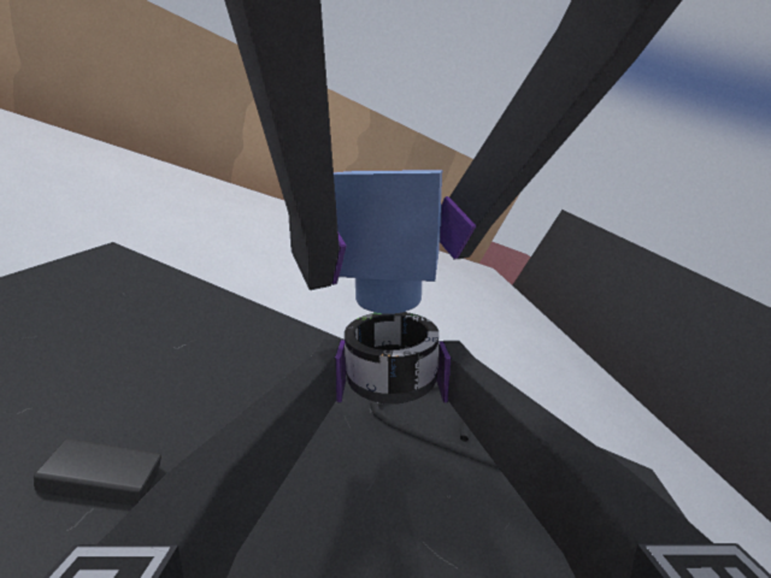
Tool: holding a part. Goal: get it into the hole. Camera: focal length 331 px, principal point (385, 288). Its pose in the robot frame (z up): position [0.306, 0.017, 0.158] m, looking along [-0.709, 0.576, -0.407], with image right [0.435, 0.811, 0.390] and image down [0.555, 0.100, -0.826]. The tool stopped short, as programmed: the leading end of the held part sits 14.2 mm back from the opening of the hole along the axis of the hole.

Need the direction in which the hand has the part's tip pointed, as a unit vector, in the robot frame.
[0.27, 0.31, -0.91]

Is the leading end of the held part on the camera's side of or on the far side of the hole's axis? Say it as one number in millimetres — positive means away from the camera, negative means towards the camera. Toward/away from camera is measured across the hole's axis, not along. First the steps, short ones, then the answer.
Tip at (388, 300), hole at (391, 330)
Gap along the axis ≈ 14.2 mm
Pushed straight in, it lands at (389, 329)
Its miss has a component of 1.6 px away from the camera
Scale that way ≈ 1.03 px/mm
Offset = 1.6 / 1.03 = 1.6 mm
Final answer: 1.6

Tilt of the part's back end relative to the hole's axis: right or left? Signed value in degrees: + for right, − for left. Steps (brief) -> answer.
Tip at (388, 300)
50 mm back along its center line: (387, 181)
If it were straight, that would be at (387, 181)
The difference has a component of 0.0 px left
At about 2.57 px/mm, that's 0.0 / 2.57 = 0.0 mm
Its back end leans asin(0.0 / 50) = 0° that way
Final answer: 0

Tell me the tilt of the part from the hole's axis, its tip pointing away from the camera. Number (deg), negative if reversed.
0

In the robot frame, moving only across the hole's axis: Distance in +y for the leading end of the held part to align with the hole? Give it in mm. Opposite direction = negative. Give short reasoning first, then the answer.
Move right ≈ 1.1 mm, along [0.44, 0.80, 0.40]
Move away from the camera ≈ -1.5 mm, along [-0.86, 0.51, -0.08]
y: 1.1 × 0.8 + -1.5 × 0.51 = 0.1 mm
Final answer: 0.1
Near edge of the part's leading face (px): (388, 313)
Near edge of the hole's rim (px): (391, 349)
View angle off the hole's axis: 62°
